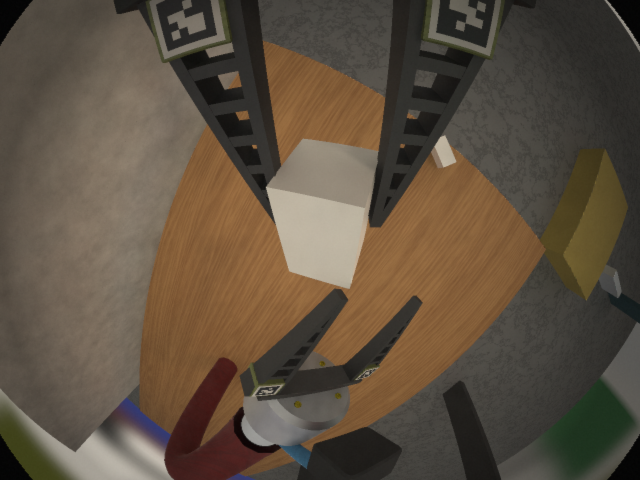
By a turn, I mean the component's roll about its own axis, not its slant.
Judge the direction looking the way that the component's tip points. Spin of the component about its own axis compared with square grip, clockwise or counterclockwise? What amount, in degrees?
17.5 degrees clockwise

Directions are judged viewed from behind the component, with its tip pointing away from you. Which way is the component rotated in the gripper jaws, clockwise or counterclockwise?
clockwise

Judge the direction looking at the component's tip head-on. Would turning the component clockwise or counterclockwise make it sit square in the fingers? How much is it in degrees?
17.5 degrees clockwise
